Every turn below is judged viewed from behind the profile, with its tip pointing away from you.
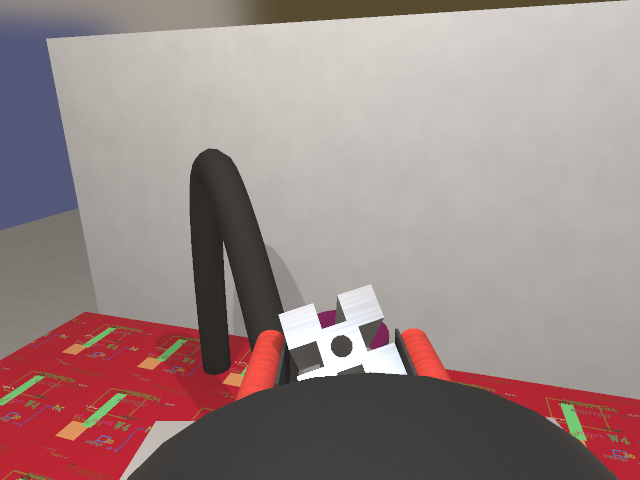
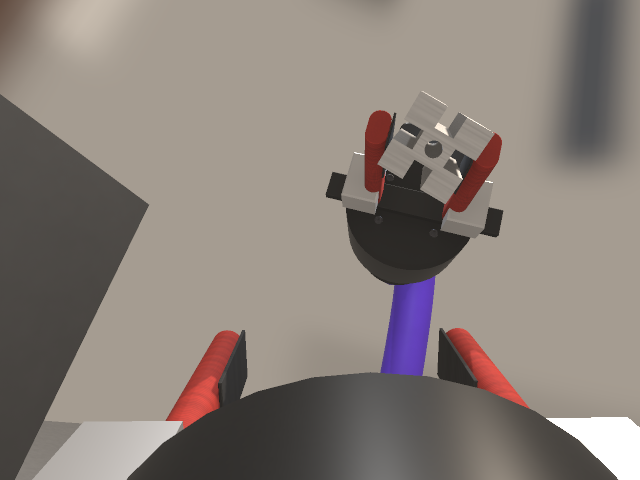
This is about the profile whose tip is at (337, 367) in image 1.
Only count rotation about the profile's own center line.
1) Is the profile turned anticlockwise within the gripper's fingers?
Yes
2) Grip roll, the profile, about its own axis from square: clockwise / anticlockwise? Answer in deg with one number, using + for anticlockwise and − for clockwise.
+18
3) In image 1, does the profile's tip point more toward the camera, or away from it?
Away
